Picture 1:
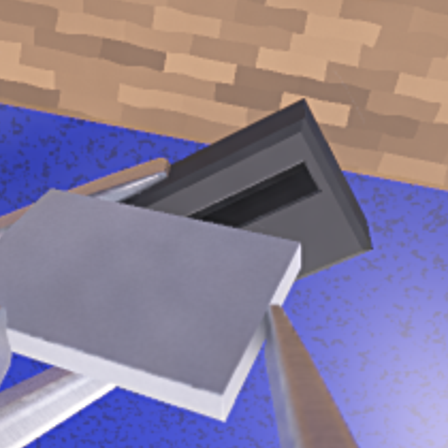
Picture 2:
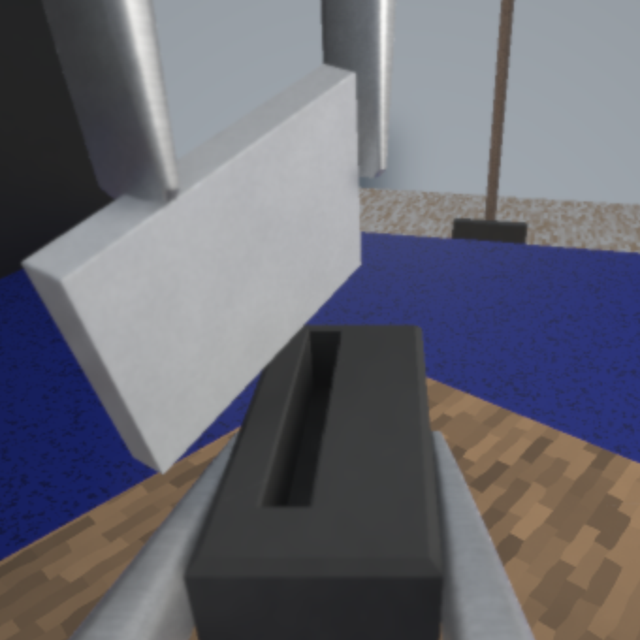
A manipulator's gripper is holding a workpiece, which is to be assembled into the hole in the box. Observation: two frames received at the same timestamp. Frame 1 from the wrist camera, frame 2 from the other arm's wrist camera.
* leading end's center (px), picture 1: (168, 224)
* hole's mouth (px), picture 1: (193, 230)
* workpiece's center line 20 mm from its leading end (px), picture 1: (121, 287)
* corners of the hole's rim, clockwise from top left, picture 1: (81, 266), (303, 162), (318, 190), (98, 290)
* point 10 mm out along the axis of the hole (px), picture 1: (187, 252)
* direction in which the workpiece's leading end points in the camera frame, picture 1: [0.41, -0.58, 0.70]
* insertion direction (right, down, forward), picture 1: [0.14, -0.46, 0.88]
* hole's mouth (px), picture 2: (309, 397)
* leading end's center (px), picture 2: (263, 347)
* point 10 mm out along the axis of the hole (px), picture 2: (305, 350)
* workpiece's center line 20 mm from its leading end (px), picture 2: (244, 260)
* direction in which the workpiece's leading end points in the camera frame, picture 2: [-0.02, 0.65, 0.76]
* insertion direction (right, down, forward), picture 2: [0.00, 0.87, 0.49]
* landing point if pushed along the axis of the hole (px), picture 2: (269, 397)
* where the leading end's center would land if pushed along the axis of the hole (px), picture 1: (176, 203)
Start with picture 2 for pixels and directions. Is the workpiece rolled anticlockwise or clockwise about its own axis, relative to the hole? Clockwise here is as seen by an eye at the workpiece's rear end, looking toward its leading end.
clockwise
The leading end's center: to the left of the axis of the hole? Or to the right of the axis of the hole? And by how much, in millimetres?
left, 7 mm
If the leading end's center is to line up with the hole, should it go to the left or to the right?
right
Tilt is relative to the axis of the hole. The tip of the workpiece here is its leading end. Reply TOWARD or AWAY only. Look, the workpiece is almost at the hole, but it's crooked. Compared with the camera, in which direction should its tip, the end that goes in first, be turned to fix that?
TOWARD
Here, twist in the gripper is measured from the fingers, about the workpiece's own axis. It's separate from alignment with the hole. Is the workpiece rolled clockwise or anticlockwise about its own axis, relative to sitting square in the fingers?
anticlockwise
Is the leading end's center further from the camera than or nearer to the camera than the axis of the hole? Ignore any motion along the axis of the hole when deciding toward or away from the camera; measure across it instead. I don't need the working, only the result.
further
